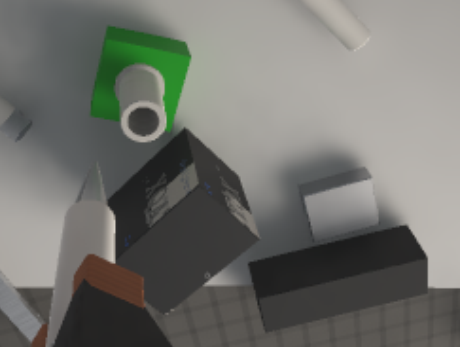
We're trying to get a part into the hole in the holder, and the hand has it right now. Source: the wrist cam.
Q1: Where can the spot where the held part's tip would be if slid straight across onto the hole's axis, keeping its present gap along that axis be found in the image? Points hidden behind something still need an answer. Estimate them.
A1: (147, 164)
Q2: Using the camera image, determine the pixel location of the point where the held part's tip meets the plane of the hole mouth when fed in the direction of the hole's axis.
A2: (97, 122)
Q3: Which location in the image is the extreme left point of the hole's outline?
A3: (127, 121)
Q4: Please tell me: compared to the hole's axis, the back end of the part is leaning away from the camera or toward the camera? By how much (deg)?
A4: toward, 1°
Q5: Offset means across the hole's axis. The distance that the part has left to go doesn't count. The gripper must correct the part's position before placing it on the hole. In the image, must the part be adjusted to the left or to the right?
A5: To the right
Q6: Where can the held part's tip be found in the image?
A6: (94, 164)
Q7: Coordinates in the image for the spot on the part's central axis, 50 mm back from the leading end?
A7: (87, 242)
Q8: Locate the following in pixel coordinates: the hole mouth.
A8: (143, 121)
